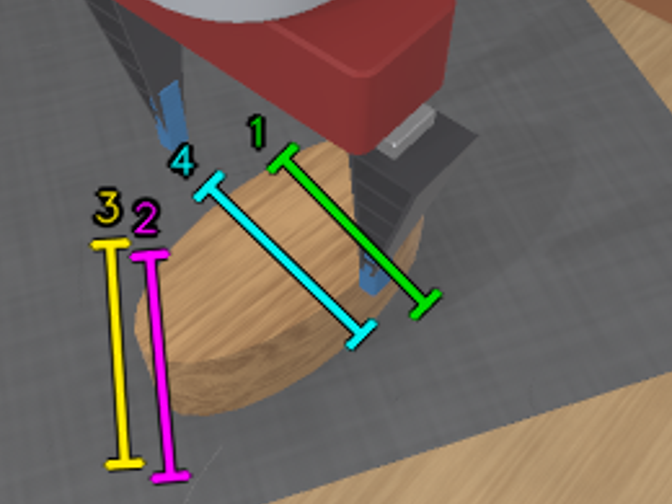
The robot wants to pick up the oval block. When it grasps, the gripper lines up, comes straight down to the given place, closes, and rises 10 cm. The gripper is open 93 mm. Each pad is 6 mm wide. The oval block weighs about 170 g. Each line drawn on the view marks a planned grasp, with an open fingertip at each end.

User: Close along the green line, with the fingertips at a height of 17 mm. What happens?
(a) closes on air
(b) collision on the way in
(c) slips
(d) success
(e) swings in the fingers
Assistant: d
